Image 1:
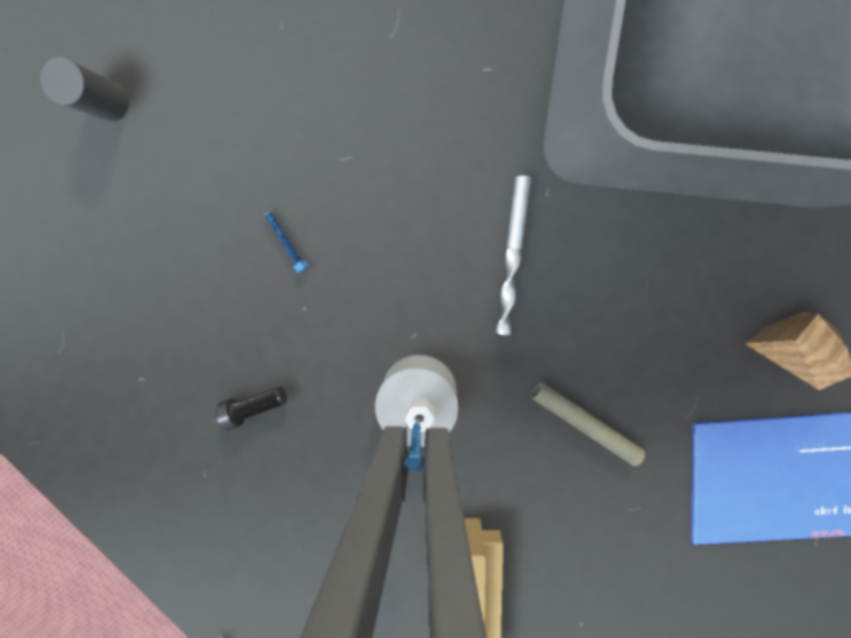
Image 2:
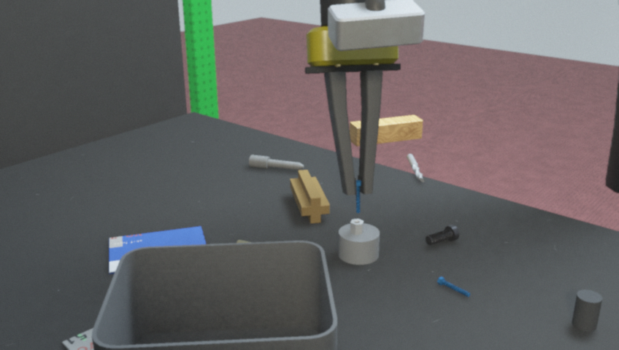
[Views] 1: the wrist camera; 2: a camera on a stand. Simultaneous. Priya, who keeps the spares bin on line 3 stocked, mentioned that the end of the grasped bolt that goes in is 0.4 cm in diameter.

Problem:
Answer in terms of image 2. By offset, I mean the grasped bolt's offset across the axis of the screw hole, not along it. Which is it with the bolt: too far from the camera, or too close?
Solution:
Too close to the camera, 1 mm.
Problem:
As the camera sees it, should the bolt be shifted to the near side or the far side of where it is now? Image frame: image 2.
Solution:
the far side
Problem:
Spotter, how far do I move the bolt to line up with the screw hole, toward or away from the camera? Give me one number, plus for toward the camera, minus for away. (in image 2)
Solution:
-1 mm
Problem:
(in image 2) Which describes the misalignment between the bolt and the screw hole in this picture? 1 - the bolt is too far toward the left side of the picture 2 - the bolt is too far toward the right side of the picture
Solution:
2
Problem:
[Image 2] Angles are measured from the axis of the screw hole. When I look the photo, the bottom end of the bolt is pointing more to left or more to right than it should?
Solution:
right
